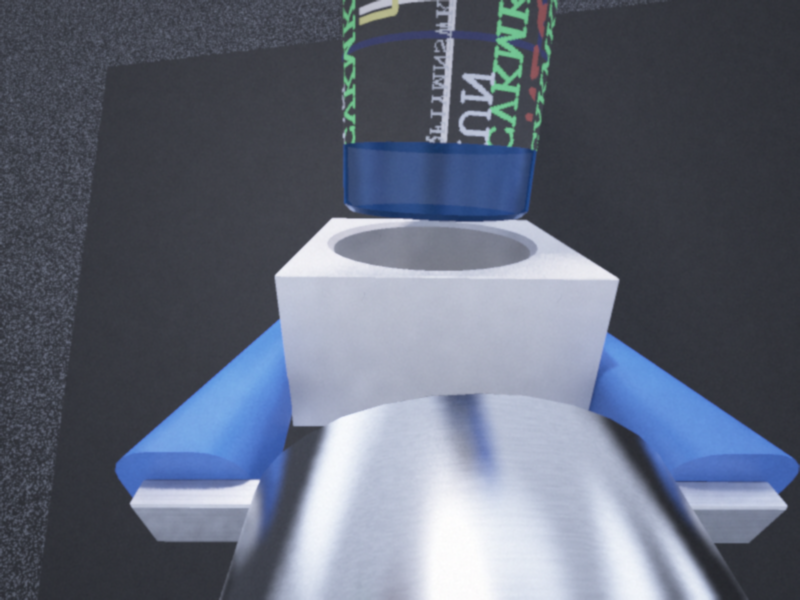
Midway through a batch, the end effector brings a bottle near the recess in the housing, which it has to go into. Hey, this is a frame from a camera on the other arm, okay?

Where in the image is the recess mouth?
(430, 239)

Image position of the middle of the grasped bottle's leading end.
(434, 210)

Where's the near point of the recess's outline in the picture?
(428, 268)

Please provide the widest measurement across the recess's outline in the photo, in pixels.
197 px

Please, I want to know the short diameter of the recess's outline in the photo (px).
47 px

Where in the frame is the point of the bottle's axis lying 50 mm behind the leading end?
(444, 44)

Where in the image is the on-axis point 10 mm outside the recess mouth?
(431, 211)

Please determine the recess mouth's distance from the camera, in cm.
13.7 cm

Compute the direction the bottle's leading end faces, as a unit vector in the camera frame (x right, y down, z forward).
[-0.03, 0.95, 0.32]

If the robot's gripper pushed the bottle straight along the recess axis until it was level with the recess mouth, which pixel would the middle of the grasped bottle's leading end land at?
(433, 238)

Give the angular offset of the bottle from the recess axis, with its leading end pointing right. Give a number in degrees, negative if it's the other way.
-1

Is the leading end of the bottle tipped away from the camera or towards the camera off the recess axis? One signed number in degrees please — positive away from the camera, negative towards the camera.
-4

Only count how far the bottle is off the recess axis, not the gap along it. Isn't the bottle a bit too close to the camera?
No

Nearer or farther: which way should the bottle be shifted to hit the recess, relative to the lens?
Nearer
